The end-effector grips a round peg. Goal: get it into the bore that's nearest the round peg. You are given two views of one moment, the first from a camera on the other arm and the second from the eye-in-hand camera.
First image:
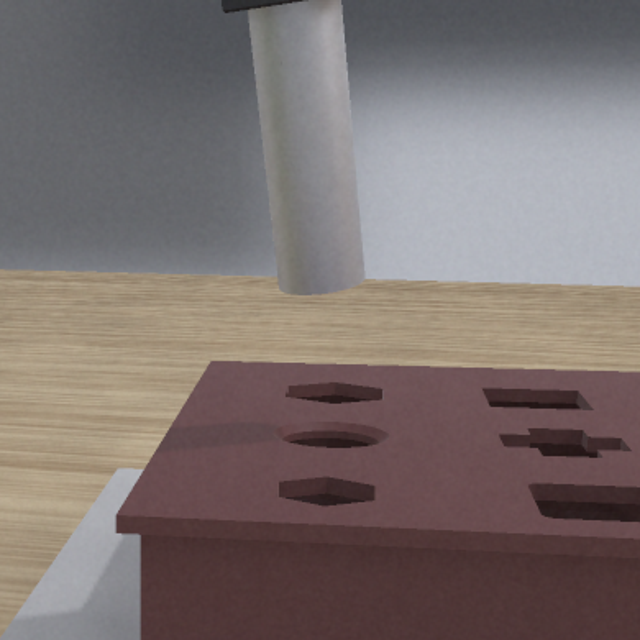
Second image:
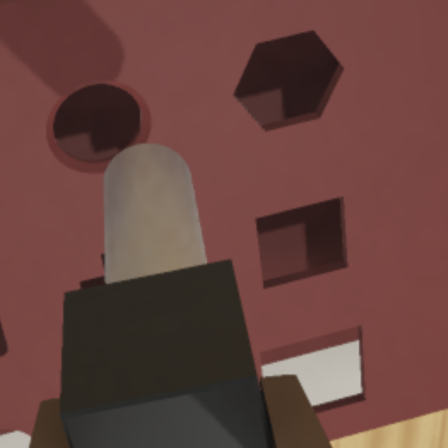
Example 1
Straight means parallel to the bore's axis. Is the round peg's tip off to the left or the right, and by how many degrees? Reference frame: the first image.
The right, 7.5°
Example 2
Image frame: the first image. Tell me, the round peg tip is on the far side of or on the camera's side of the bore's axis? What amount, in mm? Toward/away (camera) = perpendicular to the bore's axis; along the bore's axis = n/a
4.6 mm to the far side
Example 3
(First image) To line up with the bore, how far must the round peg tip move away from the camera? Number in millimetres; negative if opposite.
-4.6
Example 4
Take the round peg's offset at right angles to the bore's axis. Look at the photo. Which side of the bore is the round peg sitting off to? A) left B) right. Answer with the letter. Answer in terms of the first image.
A
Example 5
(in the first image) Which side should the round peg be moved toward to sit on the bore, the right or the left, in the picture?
right
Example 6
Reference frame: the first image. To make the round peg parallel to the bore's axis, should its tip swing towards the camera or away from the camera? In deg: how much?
8.3° towards
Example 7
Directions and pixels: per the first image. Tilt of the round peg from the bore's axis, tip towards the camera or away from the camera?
Away
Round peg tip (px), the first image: x=321, y=282
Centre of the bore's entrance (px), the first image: x=330, y=434
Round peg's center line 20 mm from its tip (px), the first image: x=311, y=177
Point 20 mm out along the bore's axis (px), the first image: x=334, y=331
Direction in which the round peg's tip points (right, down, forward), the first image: [0.15, 0.91, 0.38]
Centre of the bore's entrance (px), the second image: x=99, y=127
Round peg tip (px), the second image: x=147, y=183
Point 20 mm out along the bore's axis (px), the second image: x=117, y=178
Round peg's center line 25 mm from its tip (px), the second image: x=154, y=251
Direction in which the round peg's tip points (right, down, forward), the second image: [-0.05, -0.46, 0.88]
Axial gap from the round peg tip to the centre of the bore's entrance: 28.5 mm
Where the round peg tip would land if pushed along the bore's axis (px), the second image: x=118, y=110
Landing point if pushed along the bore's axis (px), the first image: x=316, y=428
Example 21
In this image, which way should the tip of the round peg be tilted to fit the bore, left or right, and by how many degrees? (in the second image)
Left, 7.2 degrees
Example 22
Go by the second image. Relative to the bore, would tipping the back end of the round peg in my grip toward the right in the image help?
Yes
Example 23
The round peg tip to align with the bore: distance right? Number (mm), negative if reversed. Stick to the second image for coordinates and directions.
-5.0
